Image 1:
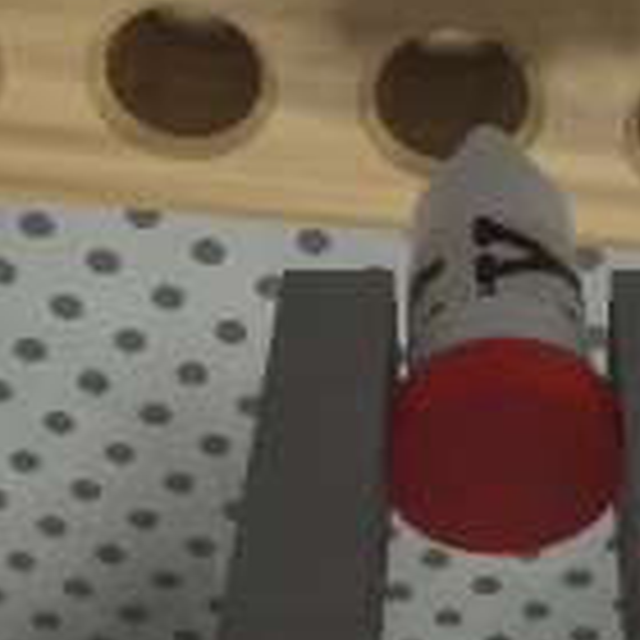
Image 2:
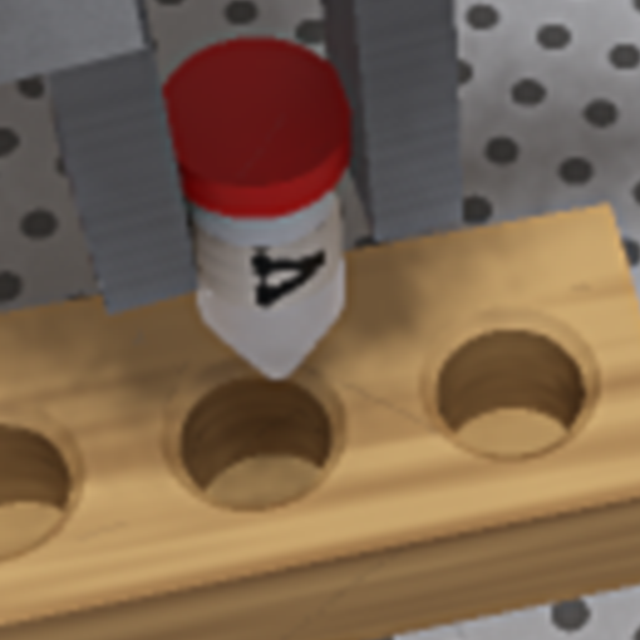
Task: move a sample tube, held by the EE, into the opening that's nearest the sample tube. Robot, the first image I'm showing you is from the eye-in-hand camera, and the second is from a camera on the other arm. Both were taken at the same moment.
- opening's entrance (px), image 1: (451, 106)
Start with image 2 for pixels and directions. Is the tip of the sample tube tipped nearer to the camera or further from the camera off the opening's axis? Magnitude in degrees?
0.4° nearer
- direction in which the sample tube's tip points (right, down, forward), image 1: [-0.04, -0.52, 0.85]
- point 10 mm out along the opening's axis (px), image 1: (448, 158)
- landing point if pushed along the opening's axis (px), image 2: (284, 408)
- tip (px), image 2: (277, 363)
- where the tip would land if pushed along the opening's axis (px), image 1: (488, 92)
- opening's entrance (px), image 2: (254, 431)
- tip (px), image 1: (487, 141)
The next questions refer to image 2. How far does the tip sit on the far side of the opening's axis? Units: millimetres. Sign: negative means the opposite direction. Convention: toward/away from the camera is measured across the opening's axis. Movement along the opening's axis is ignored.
+2
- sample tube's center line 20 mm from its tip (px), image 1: (493, 262)
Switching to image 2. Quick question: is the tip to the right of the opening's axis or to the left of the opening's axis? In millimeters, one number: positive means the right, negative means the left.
+4
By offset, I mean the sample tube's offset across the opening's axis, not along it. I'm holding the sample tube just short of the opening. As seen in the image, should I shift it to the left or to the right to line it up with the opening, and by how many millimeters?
To the left, 4 mm
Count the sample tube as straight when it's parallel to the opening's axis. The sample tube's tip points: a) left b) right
a
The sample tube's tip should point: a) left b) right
b
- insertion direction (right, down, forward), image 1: [0.00, -0.52, 0.85]
